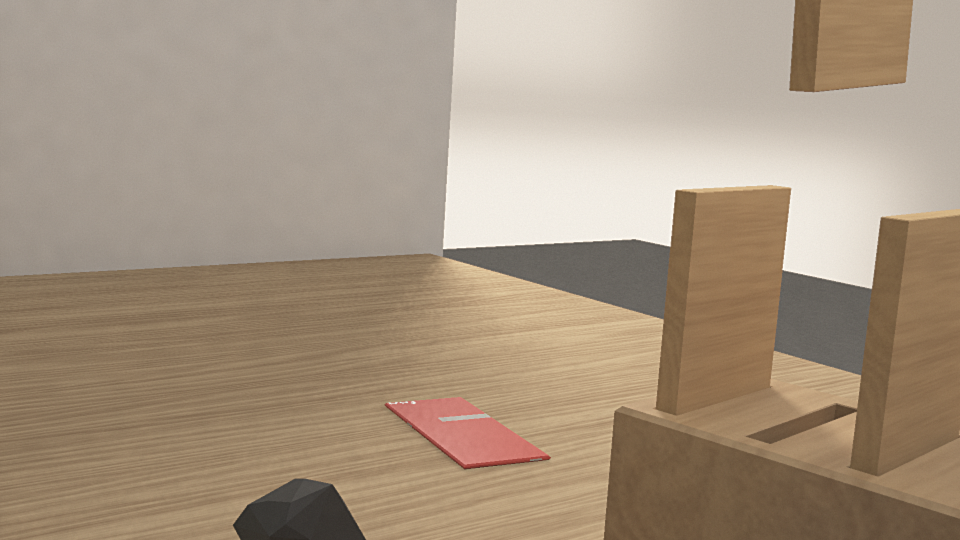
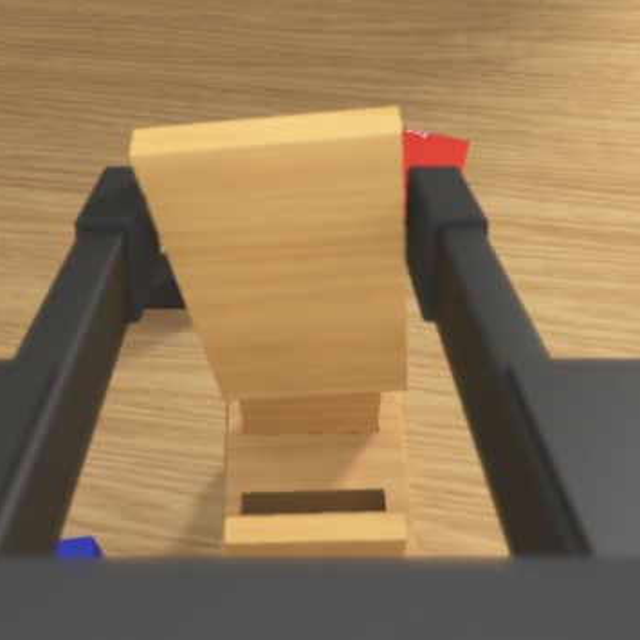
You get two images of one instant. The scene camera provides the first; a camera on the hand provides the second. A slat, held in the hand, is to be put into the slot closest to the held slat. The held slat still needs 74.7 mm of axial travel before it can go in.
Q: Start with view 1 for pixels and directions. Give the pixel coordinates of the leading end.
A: (850, 86)
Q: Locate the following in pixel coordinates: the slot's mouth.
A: (805, 421)
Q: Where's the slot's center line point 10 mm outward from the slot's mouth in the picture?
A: (810, 379)
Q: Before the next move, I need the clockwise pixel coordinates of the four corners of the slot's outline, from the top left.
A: (743, 435), (836, 403), (860, 409), (769, 443)
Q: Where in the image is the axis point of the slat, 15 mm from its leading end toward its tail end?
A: (856, 14)
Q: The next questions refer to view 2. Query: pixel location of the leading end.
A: (314, 384)
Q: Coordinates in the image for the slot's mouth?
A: (312, 501)
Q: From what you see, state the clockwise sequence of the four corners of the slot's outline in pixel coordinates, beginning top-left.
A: (241, 492), (383, 489), (386, 511), (240, 514)
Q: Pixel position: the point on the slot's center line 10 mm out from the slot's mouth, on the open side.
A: (312, 488)
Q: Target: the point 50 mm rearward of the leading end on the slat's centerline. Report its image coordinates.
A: (288, 257)
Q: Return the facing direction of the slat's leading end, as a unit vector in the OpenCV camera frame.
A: [0.12, 0.69, 0.71]
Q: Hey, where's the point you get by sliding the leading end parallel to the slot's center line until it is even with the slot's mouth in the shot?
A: (315, 505)
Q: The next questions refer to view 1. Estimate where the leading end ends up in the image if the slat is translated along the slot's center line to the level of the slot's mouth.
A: (811, 422)
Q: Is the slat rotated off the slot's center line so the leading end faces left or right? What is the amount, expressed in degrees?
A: right, 2°
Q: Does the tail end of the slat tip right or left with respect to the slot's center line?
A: left
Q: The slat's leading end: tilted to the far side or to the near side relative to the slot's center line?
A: far side
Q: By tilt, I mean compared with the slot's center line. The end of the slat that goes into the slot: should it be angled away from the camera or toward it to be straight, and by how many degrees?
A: Toward the camera, 5°
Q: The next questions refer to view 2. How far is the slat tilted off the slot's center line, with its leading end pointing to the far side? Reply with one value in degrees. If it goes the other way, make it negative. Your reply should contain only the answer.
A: 0
